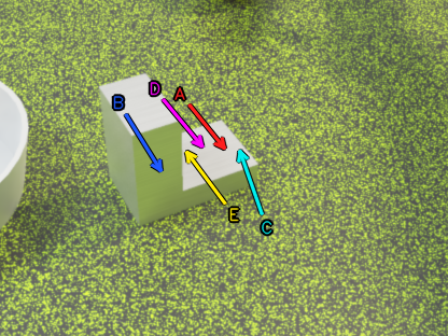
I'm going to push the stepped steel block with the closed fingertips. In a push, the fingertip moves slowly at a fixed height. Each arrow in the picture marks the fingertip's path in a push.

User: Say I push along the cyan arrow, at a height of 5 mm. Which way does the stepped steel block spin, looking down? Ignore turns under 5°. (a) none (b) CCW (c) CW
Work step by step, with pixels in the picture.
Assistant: The push goes from (261, 213) to (240, 151).
In the picture, it goes mostly up.
The center of mass is at (161, 154). Projected to the push's height, it's at (162, 181).
The push's line passes right of the center of mass.
Pushing up, right of the center of mass, turns it counterclockwise.
Answer: b
